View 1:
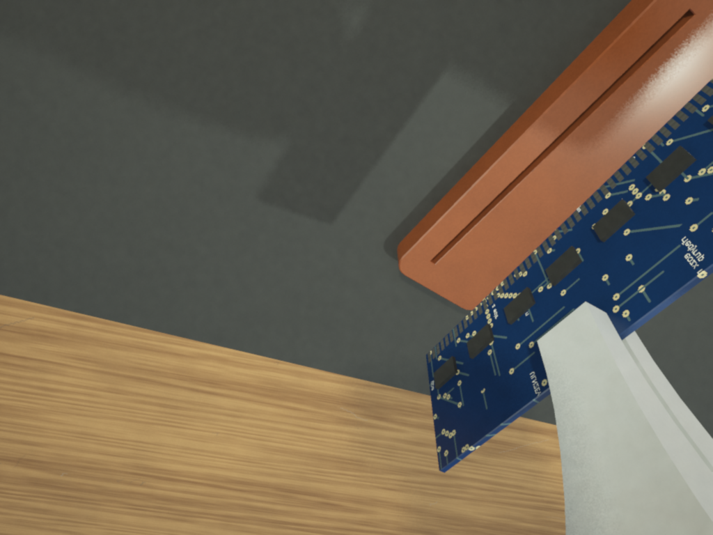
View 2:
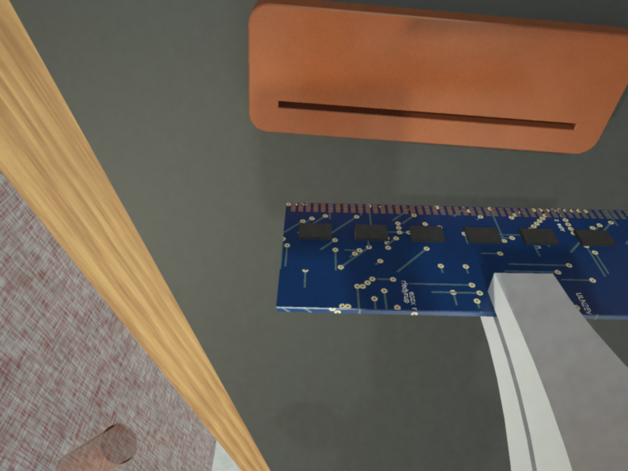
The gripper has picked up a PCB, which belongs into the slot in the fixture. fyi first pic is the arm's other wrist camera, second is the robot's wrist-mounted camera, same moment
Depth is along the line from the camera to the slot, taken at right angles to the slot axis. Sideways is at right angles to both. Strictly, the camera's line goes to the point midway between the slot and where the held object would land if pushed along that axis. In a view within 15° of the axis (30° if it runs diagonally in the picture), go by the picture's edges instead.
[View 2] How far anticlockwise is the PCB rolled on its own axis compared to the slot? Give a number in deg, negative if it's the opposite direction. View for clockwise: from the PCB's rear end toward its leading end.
4
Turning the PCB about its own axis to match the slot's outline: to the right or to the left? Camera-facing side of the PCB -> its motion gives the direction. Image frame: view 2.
right
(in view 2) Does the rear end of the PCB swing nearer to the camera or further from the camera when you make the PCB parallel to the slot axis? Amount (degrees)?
1° nearer
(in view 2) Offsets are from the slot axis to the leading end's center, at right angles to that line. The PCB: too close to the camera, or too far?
Too far
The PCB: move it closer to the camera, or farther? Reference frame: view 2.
Closer
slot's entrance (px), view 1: (541, 158)
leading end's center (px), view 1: (552, 235)
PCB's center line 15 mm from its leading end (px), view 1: (571, 274)
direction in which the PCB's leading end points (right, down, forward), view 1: [0.02, -0.61, 0.79]
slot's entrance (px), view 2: (429, 115)
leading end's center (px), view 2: (468, 208)
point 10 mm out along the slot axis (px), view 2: (435, 129)
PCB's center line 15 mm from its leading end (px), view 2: (482, 245)
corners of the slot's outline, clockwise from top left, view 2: (284, 101), (571, 123), (568, 129), (284, 108)
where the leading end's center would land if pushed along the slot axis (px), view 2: (437, 137)
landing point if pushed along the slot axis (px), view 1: (512, 155)
